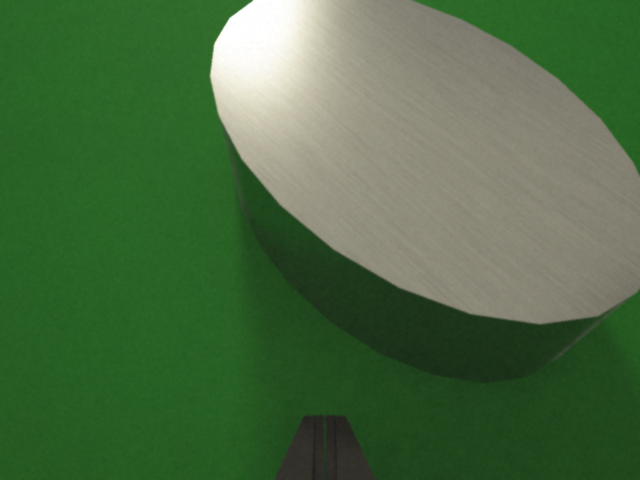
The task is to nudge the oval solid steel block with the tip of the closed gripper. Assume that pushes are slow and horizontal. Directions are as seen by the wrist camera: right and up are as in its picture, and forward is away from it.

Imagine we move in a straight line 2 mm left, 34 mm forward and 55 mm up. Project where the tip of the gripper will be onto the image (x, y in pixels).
[318, 195]

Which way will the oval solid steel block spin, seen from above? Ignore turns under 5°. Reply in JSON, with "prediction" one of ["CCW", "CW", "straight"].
{"prediction": "CW"}
